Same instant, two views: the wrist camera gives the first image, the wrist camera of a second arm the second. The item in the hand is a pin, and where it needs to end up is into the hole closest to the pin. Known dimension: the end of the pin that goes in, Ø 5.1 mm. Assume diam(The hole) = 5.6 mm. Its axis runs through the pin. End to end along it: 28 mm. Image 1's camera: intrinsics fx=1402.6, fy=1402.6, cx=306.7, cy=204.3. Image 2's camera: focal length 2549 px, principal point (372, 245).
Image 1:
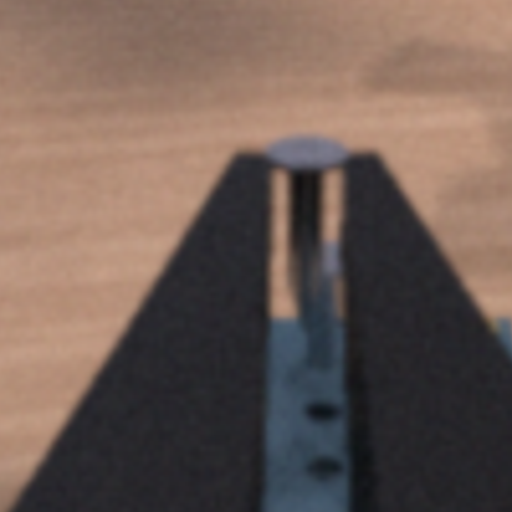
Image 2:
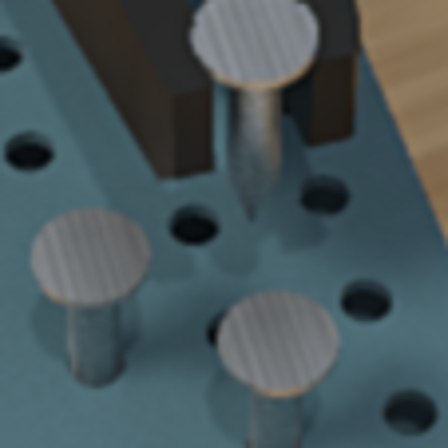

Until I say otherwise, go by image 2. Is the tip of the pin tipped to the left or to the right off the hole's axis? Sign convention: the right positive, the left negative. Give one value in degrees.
1
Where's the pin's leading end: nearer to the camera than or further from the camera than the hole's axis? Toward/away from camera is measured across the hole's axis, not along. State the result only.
Further
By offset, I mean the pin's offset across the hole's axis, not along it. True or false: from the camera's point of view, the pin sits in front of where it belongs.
False
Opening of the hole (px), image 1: (322, 411)
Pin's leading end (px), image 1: (305, 331)
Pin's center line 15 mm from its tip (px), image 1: (306, 238)
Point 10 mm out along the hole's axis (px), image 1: (322, 354)
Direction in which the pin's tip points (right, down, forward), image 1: [-0.01, 0.91, 0.42]
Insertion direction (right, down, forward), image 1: [0.01, 0.90, 0.43]
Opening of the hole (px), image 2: (233, 332)
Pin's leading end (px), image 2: (253, 220)
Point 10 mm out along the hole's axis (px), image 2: (234, 275)
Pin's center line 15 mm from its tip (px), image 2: (254, 125)
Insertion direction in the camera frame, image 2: [-0.05, 0.60, 0.80]
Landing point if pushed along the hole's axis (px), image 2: (250, 309)
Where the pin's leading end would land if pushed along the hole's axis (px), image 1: (305, 420)
